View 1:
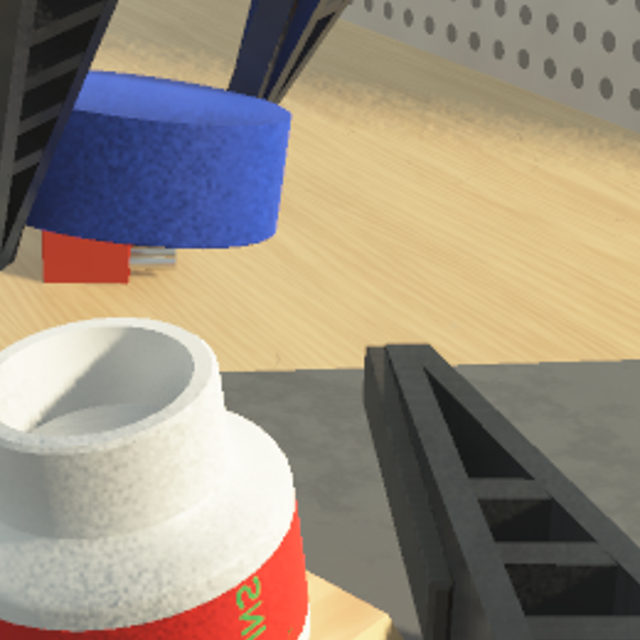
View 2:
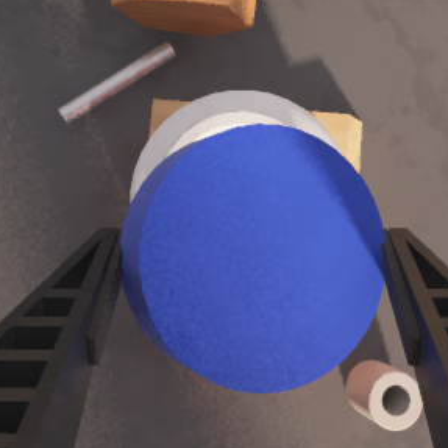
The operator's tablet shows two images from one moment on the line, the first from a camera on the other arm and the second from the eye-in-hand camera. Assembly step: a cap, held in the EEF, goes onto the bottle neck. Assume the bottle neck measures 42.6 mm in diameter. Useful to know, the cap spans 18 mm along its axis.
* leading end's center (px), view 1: (119, 209)
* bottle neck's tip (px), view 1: (89, 378)
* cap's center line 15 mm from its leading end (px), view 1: (131, 113)
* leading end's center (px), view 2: (237, 252)
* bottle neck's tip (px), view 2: (240, 193)
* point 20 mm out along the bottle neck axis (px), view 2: (238, 186)
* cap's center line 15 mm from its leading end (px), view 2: (263, 254)
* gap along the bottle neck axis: 34 mm
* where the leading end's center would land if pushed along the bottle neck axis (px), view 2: (239, 252)
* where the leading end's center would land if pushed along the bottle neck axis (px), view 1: (150, 402)
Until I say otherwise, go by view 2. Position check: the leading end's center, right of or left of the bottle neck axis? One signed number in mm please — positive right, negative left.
0
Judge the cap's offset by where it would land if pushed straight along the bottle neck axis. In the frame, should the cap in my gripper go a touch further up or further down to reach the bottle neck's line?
up
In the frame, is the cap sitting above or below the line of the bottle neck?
Below
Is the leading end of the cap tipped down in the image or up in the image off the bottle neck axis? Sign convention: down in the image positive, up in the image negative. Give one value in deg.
-2
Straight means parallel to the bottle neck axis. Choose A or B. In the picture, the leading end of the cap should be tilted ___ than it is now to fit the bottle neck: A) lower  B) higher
A
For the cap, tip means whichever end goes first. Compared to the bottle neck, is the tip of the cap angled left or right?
Left.
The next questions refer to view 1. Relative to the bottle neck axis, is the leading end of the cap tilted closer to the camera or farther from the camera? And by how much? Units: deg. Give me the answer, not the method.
closer, 12°
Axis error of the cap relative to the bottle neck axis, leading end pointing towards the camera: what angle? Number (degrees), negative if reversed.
+12
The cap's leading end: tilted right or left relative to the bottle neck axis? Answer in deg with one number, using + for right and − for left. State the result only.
-16
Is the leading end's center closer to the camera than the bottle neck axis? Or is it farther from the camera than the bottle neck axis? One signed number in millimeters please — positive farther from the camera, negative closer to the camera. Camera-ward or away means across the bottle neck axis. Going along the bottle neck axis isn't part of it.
-11
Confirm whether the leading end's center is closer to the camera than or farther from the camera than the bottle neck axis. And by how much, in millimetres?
closer, 11 mm
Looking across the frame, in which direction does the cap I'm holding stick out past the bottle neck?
To the right.
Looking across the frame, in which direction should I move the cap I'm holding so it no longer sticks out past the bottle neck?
To the left.
